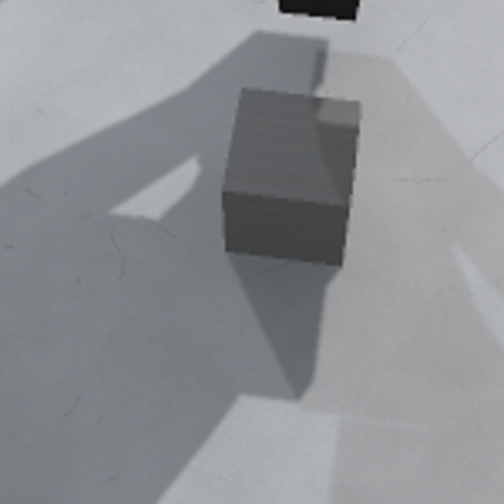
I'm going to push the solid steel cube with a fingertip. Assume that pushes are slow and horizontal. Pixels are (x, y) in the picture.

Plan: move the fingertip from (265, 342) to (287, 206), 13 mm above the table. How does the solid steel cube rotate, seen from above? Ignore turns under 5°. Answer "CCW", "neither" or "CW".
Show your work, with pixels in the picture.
In the picture, it goes mostly up.
The center of mass is at (292, 177).
The push's line passes through the center of mass.
Pushing up, through the center of mass, slides it with almost no turn.
Answer: neither
